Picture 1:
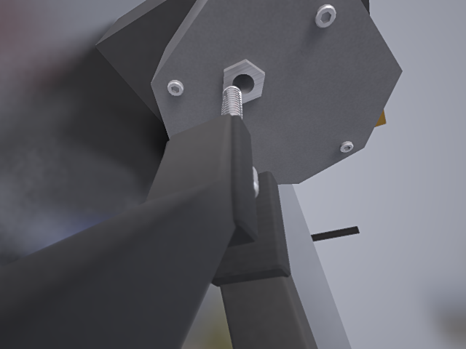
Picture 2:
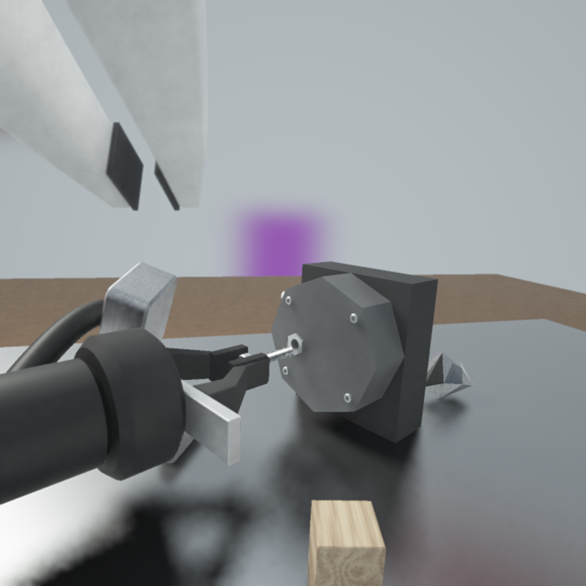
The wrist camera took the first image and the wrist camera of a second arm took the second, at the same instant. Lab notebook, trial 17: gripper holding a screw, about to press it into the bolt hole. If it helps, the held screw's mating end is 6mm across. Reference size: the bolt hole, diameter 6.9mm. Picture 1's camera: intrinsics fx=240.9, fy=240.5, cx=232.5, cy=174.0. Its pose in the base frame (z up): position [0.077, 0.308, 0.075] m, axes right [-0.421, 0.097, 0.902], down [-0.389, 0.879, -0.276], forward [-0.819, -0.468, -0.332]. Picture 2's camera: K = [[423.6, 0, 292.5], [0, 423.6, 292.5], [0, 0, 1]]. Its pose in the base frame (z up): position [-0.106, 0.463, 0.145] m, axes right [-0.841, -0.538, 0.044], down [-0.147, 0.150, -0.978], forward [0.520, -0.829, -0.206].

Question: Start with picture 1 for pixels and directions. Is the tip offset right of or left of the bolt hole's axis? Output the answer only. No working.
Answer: left

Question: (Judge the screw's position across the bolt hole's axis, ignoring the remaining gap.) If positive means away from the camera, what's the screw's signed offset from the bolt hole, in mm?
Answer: +1 mm

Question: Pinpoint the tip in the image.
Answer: [232, 94]

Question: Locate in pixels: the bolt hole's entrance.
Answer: [243, 84]

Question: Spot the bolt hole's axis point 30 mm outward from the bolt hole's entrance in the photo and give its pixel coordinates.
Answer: [246, 152]

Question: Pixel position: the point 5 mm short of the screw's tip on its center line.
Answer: [231, 103]

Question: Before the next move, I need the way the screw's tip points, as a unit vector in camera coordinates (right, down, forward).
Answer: [0.00, -0.77, 0.64]

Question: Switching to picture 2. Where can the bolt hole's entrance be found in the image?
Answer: [294, 344]

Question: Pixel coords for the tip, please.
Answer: [290, 351]

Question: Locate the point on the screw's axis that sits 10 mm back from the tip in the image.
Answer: [279, 354]

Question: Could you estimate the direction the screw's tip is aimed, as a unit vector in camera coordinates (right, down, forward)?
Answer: [0.71, -0.11, 0.69]

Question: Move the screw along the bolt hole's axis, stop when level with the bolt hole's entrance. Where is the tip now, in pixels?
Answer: [294, 350]

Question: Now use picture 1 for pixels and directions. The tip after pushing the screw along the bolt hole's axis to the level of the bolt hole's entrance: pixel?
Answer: [232, 89]
